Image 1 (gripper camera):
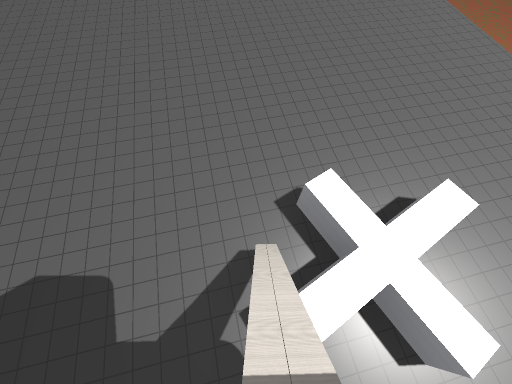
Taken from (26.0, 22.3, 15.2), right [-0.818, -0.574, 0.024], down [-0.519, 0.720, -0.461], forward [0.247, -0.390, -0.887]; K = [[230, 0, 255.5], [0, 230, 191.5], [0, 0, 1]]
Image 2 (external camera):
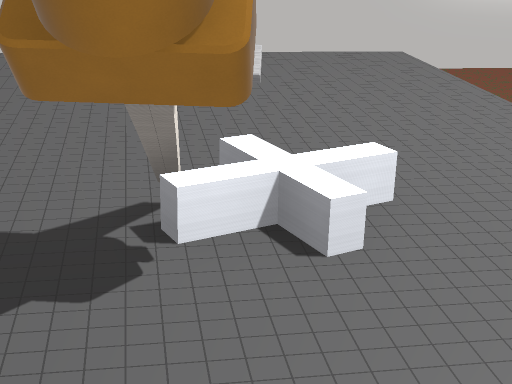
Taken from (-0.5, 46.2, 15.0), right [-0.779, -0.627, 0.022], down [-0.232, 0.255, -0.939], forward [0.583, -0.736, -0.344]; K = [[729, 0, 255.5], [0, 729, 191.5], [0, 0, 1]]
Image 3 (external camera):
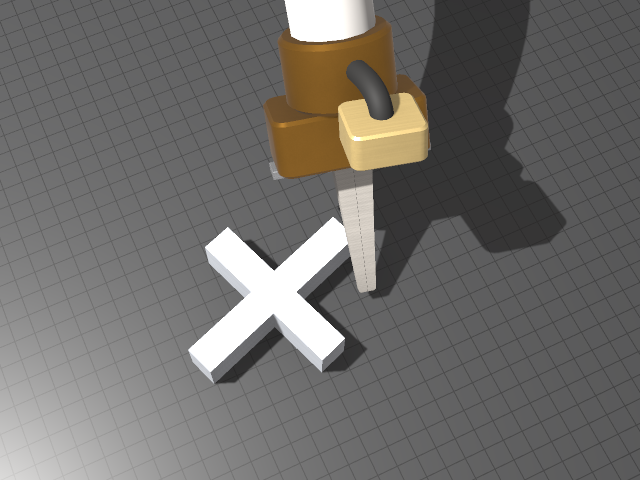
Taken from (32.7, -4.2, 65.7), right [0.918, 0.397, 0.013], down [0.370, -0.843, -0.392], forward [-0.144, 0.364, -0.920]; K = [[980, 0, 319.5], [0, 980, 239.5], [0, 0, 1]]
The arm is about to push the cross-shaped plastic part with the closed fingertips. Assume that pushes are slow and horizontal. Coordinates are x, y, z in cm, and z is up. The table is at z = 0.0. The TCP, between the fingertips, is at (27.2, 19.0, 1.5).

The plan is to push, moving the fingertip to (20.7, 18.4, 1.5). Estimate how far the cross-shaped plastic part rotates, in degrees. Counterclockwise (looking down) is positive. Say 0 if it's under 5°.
36

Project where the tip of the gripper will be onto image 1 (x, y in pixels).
(372, 307)

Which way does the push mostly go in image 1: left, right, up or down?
right

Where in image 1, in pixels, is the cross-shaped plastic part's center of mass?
(374, 258)

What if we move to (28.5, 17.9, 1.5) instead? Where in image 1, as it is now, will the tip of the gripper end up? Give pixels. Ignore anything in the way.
(258, 221)
